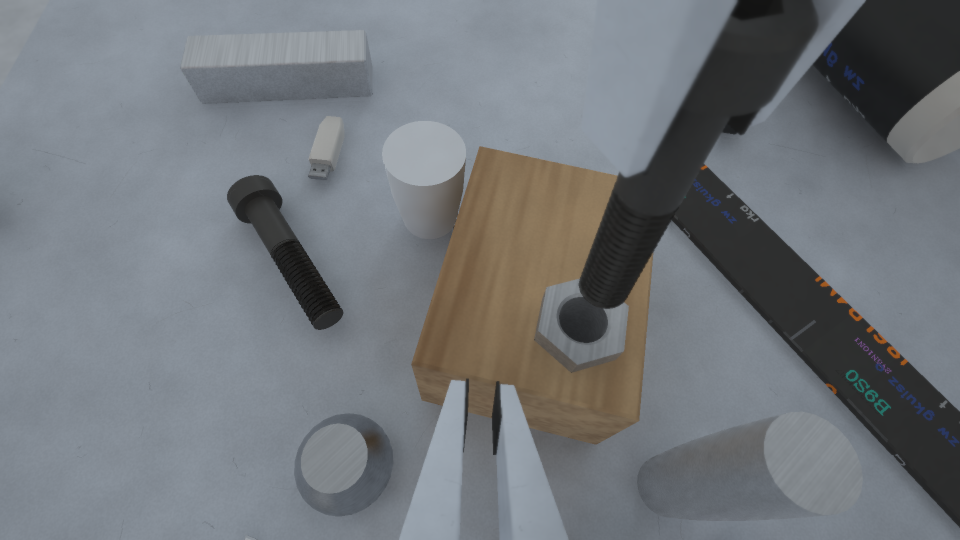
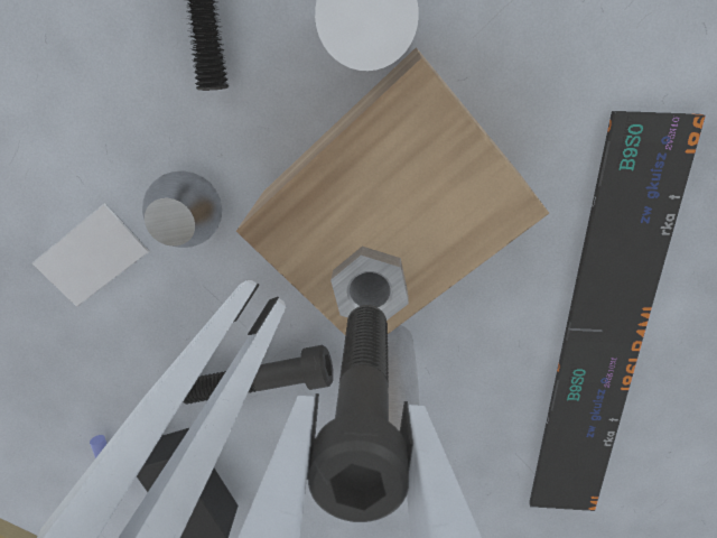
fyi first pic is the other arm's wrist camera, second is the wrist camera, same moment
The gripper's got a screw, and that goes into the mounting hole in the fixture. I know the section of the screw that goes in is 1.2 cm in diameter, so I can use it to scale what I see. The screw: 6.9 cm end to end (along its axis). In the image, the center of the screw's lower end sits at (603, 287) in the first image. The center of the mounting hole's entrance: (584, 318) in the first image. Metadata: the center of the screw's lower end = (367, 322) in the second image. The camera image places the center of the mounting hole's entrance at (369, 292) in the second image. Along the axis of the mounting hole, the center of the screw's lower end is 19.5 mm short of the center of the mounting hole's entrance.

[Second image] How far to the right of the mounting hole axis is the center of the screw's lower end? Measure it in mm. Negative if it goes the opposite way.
0
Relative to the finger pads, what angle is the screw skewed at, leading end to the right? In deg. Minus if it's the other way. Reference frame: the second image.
2
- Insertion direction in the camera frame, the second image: [0.06, -0.42, 0.91]
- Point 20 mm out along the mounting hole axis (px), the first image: (604, 286)
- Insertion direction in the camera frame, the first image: [-0.04, 0.46, 0.89]
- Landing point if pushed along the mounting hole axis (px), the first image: (584, 318)
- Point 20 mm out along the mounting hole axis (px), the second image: (367, 323)
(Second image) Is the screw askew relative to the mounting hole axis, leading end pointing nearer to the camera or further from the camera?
Further
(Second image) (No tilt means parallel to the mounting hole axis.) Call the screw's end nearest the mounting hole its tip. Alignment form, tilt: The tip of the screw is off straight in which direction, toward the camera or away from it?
The tip is off straight by 4° away from the camera.
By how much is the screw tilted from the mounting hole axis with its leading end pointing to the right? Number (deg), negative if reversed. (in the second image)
-1
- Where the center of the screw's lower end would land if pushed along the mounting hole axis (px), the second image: (369, 292)
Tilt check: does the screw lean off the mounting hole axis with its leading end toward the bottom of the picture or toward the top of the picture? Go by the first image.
Down
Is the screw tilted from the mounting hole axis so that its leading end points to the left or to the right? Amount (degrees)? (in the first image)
2° right
